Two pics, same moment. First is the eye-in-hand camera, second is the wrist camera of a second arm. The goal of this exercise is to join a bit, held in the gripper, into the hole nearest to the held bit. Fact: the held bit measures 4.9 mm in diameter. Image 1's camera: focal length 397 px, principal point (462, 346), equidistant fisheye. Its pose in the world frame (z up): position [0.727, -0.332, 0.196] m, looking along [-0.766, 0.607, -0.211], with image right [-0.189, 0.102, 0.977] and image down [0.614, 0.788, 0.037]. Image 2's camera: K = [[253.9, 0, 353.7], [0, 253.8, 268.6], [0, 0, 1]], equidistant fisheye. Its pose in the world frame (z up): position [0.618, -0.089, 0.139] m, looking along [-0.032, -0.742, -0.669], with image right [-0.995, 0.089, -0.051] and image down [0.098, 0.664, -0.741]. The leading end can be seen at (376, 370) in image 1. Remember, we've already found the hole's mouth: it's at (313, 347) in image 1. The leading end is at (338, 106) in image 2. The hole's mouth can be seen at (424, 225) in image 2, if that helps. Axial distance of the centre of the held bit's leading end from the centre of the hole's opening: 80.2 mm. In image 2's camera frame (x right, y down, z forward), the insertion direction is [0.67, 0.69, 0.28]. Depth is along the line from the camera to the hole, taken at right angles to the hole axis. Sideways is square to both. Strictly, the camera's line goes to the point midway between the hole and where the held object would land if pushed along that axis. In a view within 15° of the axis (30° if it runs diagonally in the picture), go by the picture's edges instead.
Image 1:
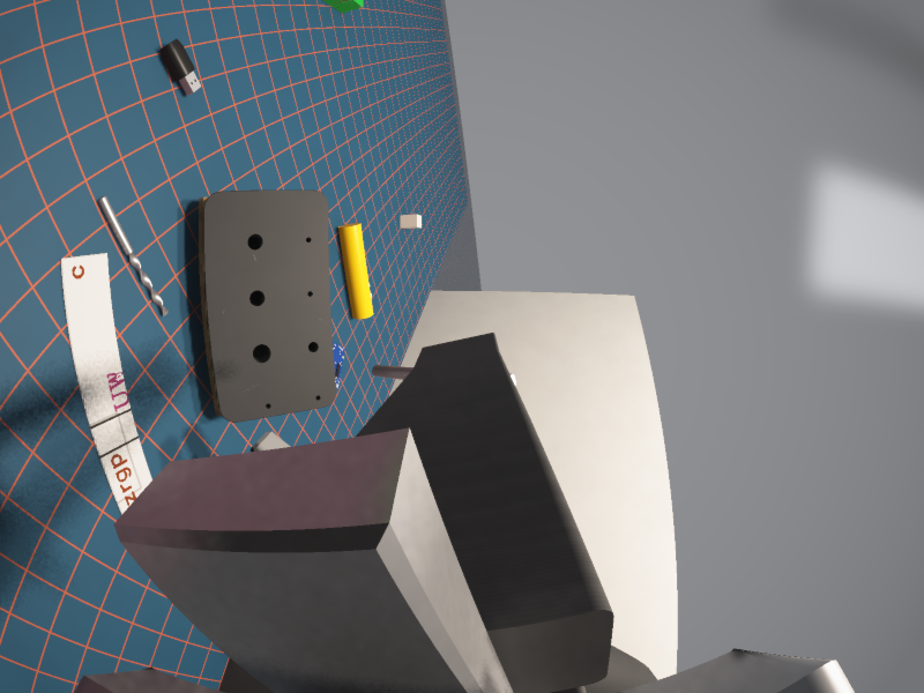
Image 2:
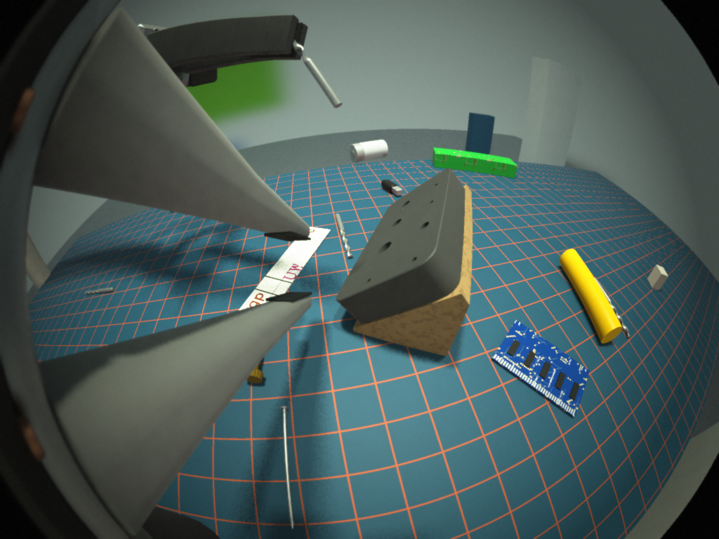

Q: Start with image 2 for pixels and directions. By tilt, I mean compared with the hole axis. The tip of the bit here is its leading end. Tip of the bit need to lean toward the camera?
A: No
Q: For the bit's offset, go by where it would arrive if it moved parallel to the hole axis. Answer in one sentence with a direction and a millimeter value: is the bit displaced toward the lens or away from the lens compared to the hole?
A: It is displaced 1.3 mm toward the lens.
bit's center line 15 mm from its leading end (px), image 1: (395, 372)
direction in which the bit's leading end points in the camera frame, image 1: [-0.69, 0.00, 0.73]
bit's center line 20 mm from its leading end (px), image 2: (319, 78)
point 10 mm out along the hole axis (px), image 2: (414, 212)
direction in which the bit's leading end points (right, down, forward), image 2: [0.50, 0.82, 0.29]
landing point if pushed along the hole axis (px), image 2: (436, 217)
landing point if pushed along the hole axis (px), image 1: (325, 342)
